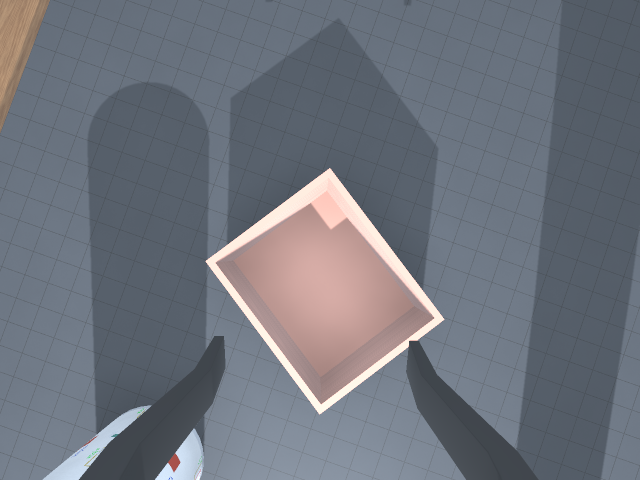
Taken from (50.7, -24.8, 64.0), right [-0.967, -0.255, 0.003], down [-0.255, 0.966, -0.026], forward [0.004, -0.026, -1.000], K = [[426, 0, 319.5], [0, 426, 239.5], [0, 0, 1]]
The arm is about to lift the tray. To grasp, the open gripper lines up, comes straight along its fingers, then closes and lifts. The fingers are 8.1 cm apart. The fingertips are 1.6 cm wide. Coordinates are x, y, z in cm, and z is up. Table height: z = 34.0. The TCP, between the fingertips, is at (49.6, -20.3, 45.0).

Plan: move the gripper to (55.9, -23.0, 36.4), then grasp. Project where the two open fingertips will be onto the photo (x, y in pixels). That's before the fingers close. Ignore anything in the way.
(170, 255) and (295, 258)

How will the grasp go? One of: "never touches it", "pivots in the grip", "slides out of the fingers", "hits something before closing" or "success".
success
